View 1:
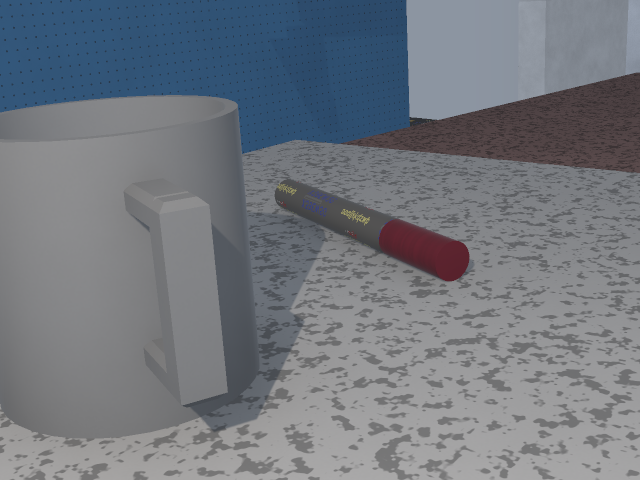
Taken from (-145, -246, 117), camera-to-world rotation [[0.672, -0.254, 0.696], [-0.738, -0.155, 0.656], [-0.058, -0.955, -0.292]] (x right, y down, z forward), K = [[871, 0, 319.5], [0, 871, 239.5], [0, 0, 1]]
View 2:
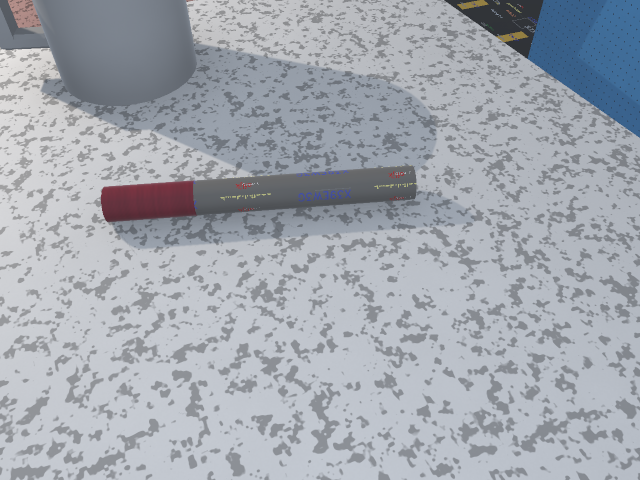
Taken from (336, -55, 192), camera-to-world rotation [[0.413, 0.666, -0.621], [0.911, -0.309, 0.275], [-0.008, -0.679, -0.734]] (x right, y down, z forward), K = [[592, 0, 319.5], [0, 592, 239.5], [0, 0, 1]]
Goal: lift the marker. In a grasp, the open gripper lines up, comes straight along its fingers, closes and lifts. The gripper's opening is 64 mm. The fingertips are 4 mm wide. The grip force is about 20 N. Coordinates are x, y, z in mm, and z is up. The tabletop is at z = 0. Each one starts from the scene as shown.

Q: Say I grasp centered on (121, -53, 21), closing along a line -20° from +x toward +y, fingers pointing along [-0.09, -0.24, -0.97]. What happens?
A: The fingers miss it, and close on air.

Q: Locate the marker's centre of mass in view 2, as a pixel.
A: (261, 193)

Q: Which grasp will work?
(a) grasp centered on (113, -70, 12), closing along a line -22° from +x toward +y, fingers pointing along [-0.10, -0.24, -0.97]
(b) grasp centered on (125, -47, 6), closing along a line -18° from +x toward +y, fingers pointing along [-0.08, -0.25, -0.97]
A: (b)

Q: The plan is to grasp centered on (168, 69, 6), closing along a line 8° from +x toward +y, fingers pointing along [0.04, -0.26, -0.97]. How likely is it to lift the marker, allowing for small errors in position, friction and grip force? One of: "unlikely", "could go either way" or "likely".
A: unlikely

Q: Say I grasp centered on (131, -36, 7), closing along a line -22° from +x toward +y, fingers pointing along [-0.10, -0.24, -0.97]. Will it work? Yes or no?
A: Yes

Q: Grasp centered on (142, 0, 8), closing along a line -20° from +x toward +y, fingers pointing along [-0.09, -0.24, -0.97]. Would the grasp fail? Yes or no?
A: No

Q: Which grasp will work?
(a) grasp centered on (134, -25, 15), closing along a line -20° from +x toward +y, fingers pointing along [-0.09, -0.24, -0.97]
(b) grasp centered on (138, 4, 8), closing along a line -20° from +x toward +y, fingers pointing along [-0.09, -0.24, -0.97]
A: (b)

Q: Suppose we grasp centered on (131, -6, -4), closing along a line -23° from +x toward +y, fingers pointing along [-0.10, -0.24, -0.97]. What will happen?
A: A finger hits the table on the way in.

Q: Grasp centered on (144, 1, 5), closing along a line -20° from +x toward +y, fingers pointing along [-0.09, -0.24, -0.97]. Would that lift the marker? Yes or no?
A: Yes

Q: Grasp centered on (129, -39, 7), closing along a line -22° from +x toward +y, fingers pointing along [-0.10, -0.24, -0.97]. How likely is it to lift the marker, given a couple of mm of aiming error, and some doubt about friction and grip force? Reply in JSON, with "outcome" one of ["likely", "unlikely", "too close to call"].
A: {"outcome": "likely"}
